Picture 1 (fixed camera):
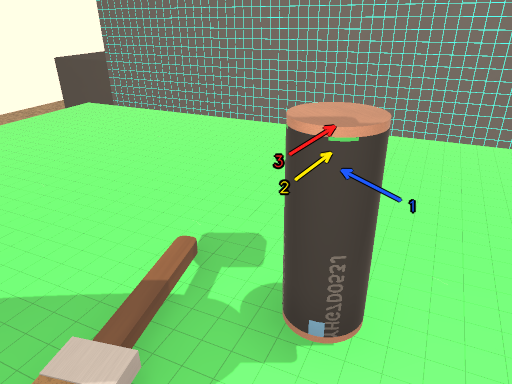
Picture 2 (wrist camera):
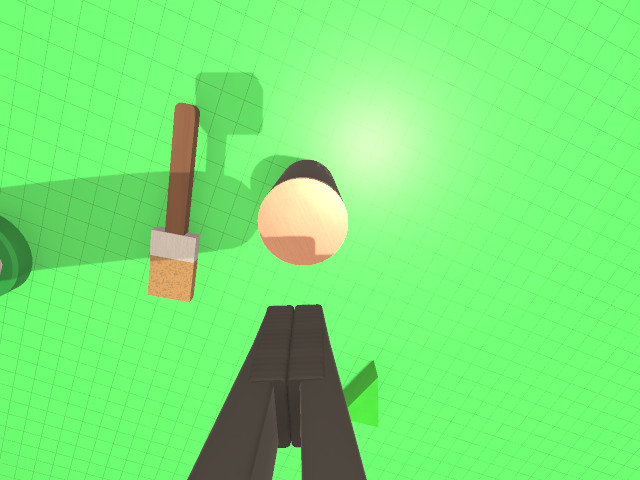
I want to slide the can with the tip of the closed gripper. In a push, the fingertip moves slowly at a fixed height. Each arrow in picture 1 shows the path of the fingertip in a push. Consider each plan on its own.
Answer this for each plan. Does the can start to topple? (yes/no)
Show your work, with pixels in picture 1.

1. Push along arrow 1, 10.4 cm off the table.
Center of mass: [328, 225]
Path: [399, 200] to [342, 170]
The push is 10.4 cm up, and the edge of the base is 2.6 cm past the center of mass.
Tipping takes table friction over about 0.2, and most tables have more.
Answer: yes

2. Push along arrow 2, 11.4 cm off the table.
Center of mass: [328, 225]
Path: [296, 179] to [330, 153]
The push is 11.4 cm up, and the edge of the base is 2.6 cm past the center of mass.
Tipping takes table friction over about 0.2, and most tables have more.
Answer: yes
